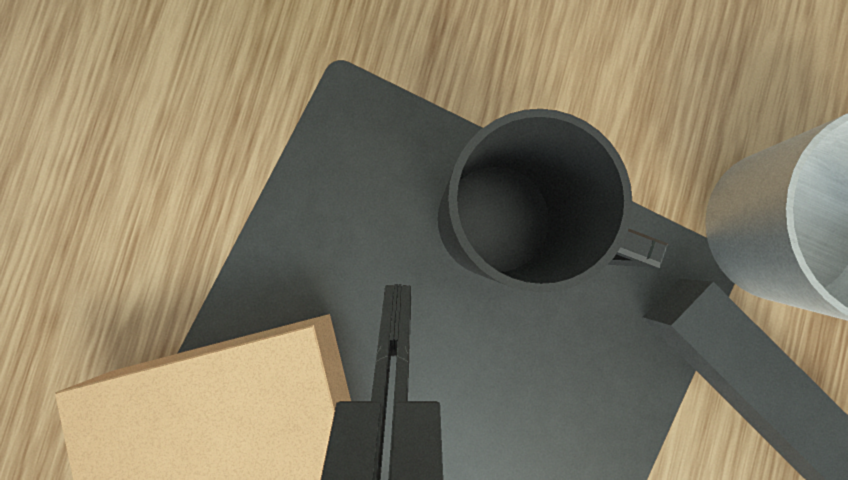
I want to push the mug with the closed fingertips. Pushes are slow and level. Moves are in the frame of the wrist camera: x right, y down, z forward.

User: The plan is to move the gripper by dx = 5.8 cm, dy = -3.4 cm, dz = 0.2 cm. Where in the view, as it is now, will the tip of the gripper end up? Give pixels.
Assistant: [519, 222]

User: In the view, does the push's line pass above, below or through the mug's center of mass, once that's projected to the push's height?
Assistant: Through it

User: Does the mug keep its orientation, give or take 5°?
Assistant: Yes.
